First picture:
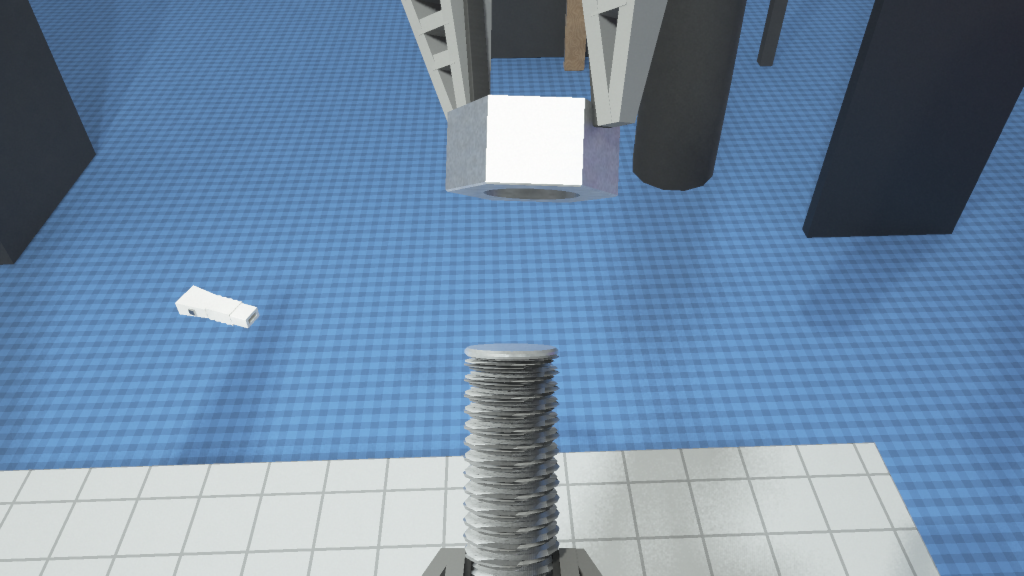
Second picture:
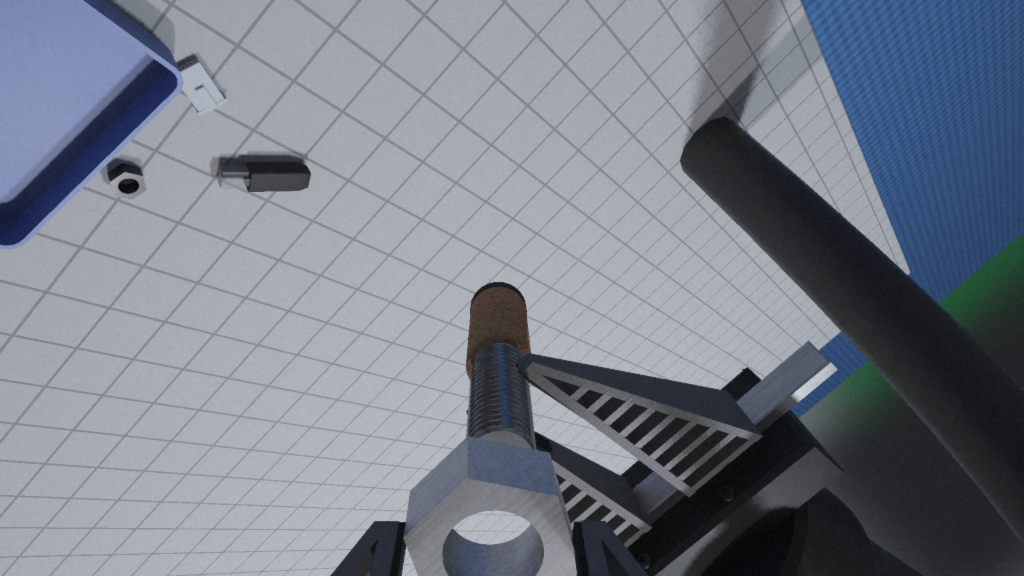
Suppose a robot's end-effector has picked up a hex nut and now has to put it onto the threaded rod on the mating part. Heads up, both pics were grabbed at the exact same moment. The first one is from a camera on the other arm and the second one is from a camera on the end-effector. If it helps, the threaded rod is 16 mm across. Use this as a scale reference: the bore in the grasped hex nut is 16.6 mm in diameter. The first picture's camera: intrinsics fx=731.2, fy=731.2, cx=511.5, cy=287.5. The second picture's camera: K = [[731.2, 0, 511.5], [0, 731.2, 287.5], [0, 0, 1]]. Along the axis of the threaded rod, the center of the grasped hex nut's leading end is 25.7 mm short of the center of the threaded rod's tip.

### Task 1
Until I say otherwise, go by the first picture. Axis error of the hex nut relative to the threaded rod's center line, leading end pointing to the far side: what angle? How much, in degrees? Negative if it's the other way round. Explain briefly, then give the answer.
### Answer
Leading end at (531, 194)
10 mm back along its center line: (533, 135)
If it were straight, that would be at (531, 135)
The difference has a component of 0.1 px to the near side
At about 1.17 px/mm, that's 0.1 / 1.17 = 0.1 mm
Its back end leans asin(0.1 / 10) = 1° that way, so its leading end points to the far side
Answer: 1
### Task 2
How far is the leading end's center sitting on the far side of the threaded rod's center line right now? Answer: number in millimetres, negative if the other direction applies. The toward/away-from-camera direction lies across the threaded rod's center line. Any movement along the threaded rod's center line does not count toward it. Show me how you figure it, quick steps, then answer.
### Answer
The first picture: leading end at (531, 194), threaded rod at (511, 347)
The second picture: leading end at (491, 505), threaded rod at (500, 460)
Let g be the gap along the axis, d the offset away from the first picture's camera, and s the offset to the right in the first picture
s ≈ 3.3 mm
In the first picture it looks 26.1 mm out along the axis: 1.0 g + 0.09 d = 26.1
In the second picture it looks -1.9 mm across the axis (right is positive): -0.7 d + 0.72 s = -1.9
Solving: g = 25.6 mm, d = 6.1 mm
Answer: 6.1
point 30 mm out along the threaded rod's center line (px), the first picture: (511, 163)
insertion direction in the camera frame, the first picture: [0.00, 1.00, 0.01]
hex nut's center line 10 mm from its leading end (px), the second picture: (492, 540)
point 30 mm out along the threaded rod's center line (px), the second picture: (502, 551)
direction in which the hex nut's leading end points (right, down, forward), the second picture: [-0.05, -0.30, 0.95]
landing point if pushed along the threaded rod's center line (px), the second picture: (491, 433)
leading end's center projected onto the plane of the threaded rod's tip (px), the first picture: (531, 344)
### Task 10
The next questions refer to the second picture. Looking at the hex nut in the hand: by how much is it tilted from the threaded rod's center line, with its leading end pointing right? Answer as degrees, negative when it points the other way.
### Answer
-2
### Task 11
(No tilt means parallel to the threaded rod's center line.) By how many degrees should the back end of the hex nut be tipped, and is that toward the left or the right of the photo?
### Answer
2°, toward the left.
